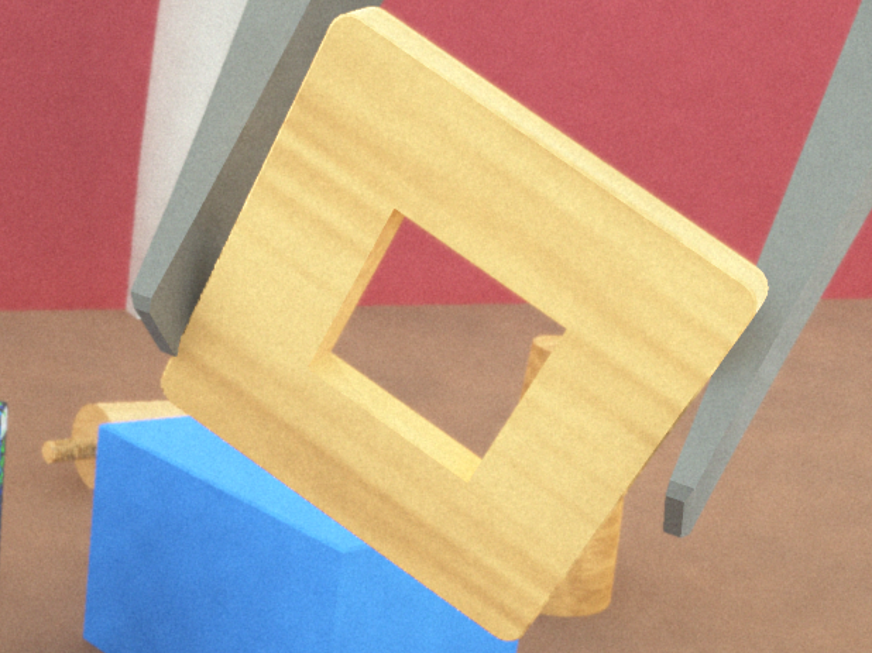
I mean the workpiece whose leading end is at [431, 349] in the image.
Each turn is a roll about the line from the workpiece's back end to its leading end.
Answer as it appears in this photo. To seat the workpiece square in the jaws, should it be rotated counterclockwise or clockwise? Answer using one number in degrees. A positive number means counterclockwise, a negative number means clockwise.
+18
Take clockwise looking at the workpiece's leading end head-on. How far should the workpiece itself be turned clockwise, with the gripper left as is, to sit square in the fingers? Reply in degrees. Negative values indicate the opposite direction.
-18
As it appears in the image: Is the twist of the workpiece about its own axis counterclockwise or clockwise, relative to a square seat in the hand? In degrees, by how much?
Clockwise, 18 degrees
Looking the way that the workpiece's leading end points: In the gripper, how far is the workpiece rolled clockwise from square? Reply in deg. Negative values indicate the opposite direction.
-18
